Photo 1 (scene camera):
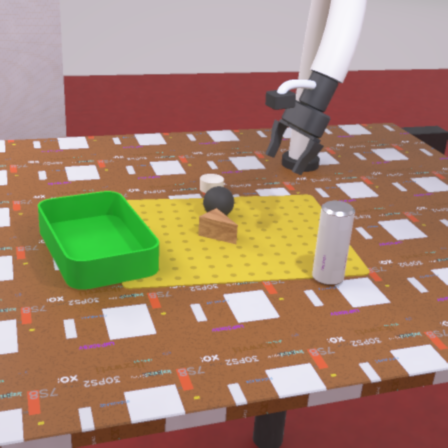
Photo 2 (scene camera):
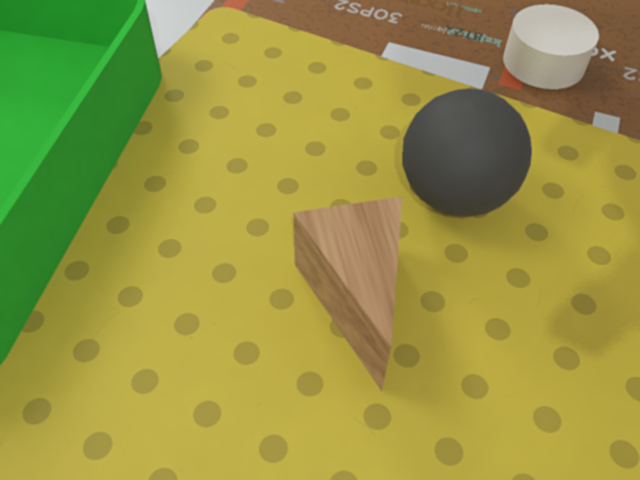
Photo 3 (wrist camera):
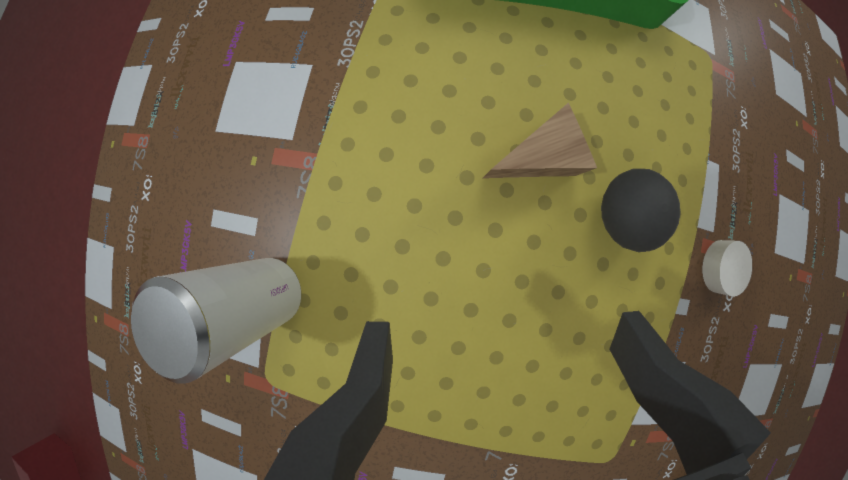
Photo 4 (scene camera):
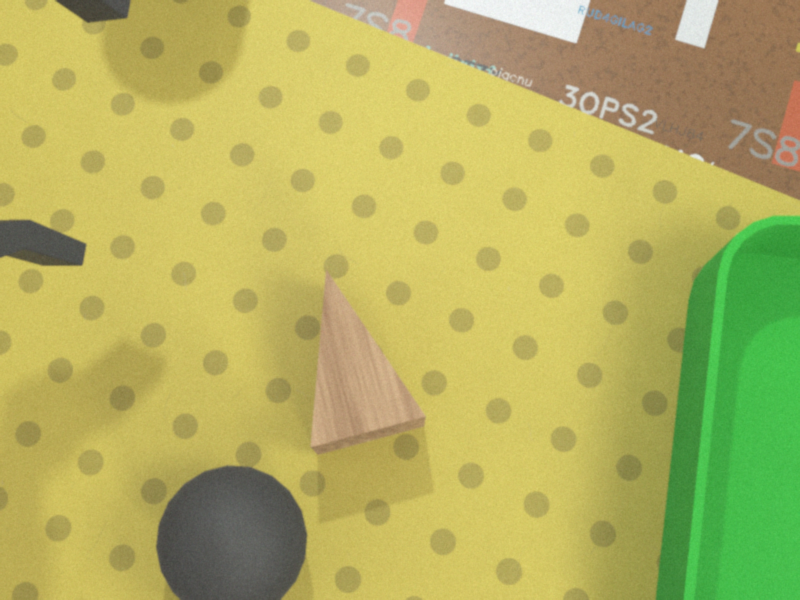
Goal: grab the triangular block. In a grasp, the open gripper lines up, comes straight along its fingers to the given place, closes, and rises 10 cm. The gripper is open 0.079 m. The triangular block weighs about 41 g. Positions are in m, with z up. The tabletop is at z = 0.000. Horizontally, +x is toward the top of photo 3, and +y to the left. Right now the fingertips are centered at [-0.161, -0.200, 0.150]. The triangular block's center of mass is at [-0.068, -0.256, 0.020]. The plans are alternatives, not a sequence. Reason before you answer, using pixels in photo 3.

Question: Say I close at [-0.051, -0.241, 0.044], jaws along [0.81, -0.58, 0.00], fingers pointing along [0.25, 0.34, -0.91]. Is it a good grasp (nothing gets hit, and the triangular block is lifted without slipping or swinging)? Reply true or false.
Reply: Open fingertips: [500, 165] and [562, 77]
Their height above the table: 0.044 m
Way in: clear.
Between the pads: nothing. They close 0.001 m short of it.
Answer: false

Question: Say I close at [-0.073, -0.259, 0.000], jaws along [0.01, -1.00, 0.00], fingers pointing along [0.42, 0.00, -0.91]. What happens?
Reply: Open fingertips: [491, 162] and [587, 165]
Their height above the table: 0.000 m
Way in: a finger hits the ball at [630, 203].
Answer: A finger hits the ball on the way in.
